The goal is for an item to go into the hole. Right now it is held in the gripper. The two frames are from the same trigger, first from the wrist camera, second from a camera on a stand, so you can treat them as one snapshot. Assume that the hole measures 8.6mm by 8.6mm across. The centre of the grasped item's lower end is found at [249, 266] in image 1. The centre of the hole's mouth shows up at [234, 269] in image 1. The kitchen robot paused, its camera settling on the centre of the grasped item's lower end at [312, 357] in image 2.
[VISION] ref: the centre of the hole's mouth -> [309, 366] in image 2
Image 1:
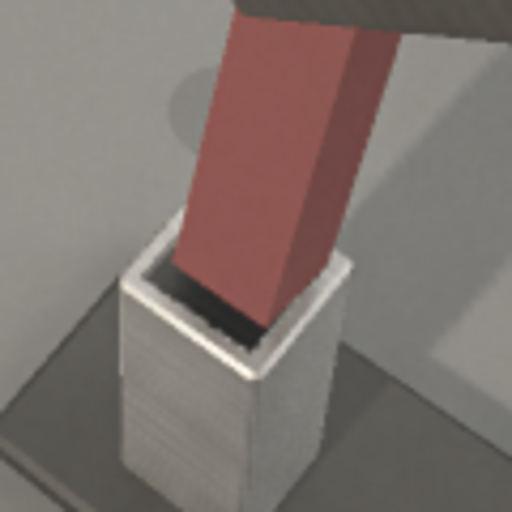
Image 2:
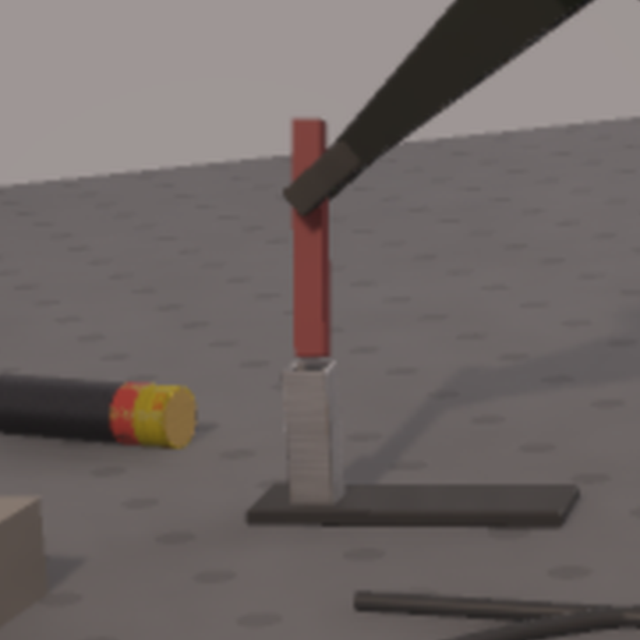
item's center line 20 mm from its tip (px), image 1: [306, 65]
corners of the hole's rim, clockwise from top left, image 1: [218, 192], [323, 262], [250, 350], [146, 276]
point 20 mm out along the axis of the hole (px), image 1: [245, 129]
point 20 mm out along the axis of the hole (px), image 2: [303, 289]
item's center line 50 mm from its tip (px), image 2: [309, 162]
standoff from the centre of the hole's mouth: 2.5 mm
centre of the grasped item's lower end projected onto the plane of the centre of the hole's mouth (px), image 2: [313, 366]
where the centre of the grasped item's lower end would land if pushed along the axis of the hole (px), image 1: [247, 282]
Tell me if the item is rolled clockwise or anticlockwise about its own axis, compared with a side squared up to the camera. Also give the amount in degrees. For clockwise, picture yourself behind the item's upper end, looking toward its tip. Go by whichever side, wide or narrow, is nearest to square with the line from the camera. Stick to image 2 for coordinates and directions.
Unclear from this view: somewhere between 31° clockwise and 24° anticlockwise. I'd look again from closer, or from another side.
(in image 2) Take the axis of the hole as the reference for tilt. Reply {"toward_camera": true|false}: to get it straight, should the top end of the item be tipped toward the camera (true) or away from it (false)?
{"toward_camera": true}
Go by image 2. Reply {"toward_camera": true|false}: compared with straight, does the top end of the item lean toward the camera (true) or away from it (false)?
{"toward_camera": false}
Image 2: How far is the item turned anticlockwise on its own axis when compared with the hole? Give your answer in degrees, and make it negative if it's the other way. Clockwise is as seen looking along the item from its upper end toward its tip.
-1
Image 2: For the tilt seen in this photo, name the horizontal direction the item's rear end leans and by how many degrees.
Right, 3°
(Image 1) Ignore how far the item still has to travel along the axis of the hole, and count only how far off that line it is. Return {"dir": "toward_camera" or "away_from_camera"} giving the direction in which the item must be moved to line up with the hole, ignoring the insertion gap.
{"dir": "away_from_camera"}
